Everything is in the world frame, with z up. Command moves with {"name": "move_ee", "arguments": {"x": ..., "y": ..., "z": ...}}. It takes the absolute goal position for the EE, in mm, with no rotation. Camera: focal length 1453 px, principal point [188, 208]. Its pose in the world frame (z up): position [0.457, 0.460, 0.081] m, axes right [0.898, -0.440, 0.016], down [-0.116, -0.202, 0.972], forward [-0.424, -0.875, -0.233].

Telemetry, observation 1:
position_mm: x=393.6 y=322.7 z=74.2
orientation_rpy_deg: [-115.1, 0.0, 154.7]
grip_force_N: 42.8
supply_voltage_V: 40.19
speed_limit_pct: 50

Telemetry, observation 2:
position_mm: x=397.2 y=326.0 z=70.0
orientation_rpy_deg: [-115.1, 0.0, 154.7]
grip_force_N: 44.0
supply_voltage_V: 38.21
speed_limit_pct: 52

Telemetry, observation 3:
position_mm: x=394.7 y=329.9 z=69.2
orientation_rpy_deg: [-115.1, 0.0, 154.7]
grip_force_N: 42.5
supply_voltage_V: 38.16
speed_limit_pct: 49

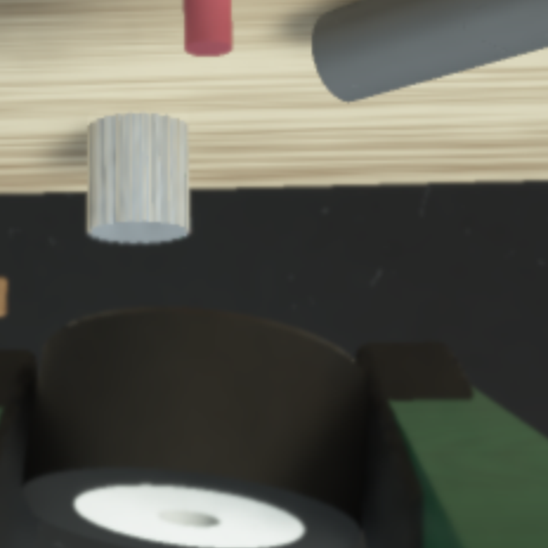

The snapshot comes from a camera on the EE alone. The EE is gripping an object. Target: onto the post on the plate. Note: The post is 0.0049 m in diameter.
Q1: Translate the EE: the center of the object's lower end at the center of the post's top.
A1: {"name": "move_ee", "arguments": {"x": 394.9, "y": 328.3, "z": 37.0}}
